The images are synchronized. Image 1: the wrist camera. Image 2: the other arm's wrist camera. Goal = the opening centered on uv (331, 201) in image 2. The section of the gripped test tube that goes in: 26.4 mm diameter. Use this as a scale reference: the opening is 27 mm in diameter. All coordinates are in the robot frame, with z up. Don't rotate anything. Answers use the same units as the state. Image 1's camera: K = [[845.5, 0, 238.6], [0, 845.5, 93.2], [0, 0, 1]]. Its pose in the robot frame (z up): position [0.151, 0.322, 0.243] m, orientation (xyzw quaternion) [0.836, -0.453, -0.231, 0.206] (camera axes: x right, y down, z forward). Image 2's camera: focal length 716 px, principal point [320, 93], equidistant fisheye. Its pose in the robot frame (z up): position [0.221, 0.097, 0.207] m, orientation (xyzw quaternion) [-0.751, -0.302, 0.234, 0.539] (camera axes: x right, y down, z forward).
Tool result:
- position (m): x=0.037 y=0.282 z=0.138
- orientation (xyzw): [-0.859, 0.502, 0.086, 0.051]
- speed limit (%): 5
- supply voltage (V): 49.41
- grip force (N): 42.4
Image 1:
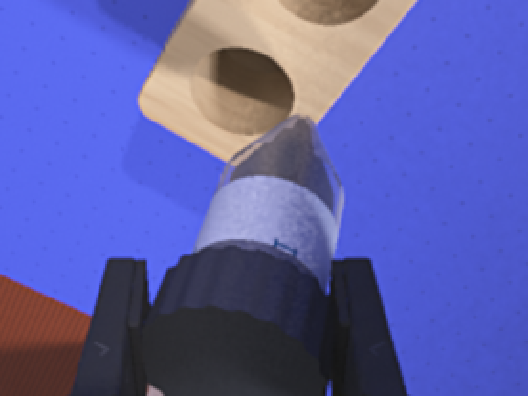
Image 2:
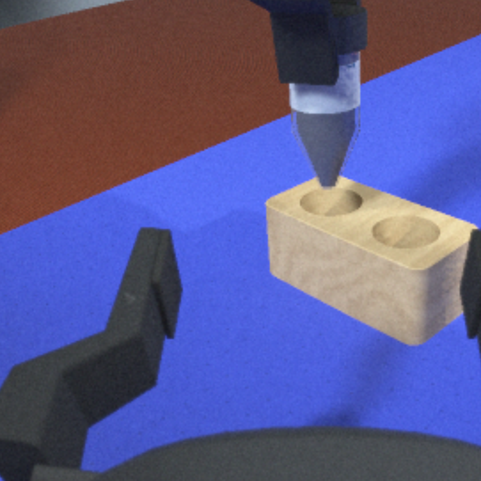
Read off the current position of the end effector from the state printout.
x=0.037 y=0.282 z=0.138
